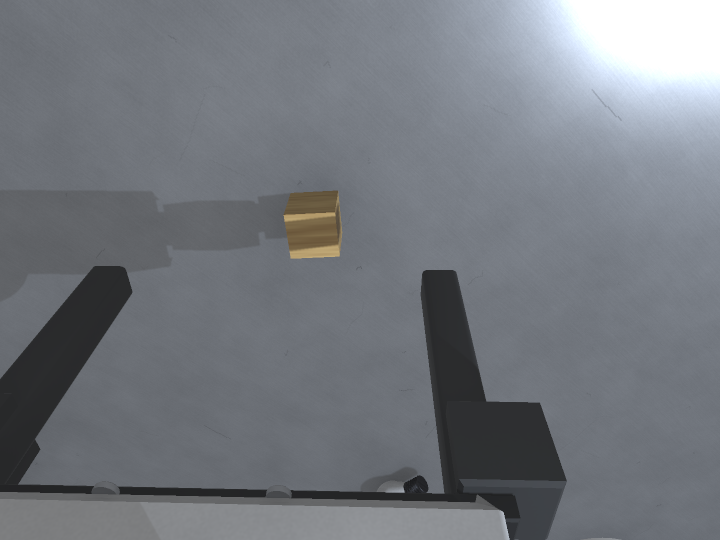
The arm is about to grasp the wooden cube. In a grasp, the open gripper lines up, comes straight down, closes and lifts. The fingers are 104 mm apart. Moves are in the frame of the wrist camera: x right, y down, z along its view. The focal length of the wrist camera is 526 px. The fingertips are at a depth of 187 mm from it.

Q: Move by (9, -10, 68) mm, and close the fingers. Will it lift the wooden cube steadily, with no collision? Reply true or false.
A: false

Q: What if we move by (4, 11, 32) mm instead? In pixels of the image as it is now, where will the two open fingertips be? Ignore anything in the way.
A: (172, 305) and (420, 308)

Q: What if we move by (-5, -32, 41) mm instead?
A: (160, 204) and (399, 206)

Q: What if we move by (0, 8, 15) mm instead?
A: (147, 298) and (416, 302)

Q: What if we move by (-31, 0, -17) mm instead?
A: (11, 280) and (329, 284)
